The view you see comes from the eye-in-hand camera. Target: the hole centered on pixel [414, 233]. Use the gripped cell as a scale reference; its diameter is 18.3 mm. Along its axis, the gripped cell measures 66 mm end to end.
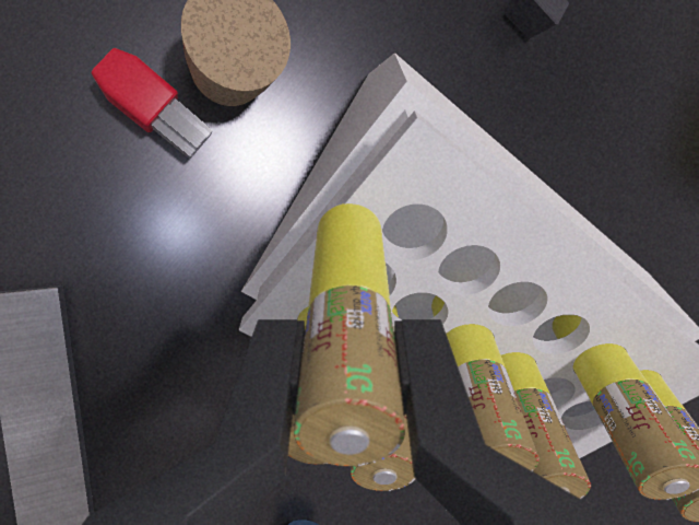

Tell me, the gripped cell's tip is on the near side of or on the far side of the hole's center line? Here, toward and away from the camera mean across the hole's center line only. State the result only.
near side
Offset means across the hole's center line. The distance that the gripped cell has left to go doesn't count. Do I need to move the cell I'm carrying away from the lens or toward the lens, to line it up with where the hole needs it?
I need to move it away from the lens.
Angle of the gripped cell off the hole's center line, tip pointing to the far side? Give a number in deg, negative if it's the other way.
+0.3
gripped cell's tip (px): (349, 231)
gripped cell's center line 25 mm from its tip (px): (349, 285)
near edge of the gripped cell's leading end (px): (344, 203)
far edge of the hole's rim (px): (416, 259)
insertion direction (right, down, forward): [0.00, -0.58, 0.82]
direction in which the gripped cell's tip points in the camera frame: [0.00, -0.57, 0.82]
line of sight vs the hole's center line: 32.5 degrees
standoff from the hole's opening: 0.2 mm
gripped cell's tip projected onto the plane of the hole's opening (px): (349, 231)
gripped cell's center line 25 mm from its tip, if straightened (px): (349, 286)
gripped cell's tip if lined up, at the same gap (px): (414, 233)
